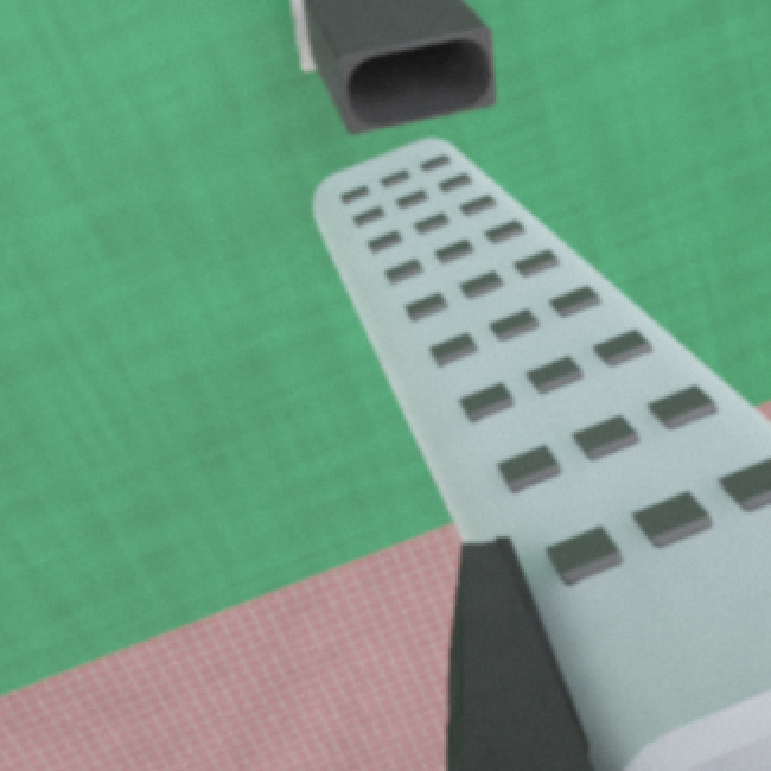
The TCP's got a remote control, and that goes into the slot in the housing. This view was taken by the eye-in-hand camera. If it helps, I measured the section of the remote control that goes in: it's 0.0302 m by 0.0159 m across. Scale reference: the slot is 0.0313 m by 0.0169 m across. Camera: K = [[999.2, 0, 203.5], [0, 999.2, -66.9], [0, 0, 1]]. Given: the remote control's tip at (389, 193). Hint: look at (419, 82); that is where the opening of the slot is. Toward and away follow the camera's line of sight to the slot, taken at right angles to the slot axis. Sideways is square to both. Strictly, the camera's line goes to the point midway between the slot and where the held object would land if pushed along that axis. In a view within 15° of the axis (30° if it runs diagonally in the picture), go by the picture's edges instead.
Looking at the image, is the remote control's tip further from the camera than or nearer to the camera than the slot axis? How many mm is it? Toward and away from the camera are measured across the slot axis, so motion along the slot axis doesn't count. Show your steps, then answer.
Tip at (389, 193), slot at (419, 82)
Gap along the axis ≈ 24.3 mm
Pushed straight in, it lands at (358, 130)
Its miss has a component of 11.5 px further from the camera
Scale that way ≈ 4.05 px/mm
Offset = 11.5 / 4.05 = 2.8 mm
Answer: 2.8 mm further

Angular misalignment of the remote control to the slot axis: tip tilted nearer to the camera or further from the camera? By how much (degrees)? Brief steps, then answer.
Tip at (389, 193)
50 mm back along its center line: (468, 297)
If it were straight, that would be at (487, 385)
The difference has a component of 74.8 px nearer to the camera
At about 5.49 px/mm, that's 74.8 / 5.49 = 13.6 mm
Its back end leans asin(13.6 / 50) = 16° that way, so its tip points further from the camera
Answer: 16° further

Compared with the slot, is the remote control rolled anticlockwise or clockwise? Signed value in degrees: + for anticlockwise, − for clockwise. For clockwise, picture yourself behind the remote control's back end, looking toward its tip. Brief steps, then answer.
Across its tip, its midline runs from (323, 219) to (456, 167)
Matched to the slot, that would run from (319, 207) to (459, 179)
So it's rolled about 10° anticlockwise
Answer: 10

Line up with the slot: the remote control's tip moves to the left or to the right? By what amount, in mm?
16.6 mm right

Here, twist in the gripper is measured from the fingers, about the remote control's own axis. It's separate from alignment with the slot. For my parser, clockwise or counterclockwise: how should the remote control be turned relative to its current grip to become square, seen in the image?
clockwise

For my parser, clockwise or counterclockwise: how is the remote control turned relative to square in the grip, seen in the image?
counterclockwise

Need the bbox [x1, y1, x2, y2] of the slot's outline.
[347, 38, 490, 125]

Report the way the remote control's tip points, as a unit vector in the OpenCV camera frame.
[-0.04, -0.04, 1.00]

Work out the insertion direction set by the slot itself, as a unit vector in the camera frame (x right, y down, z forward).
[-0.11, -0.31, 0.94]
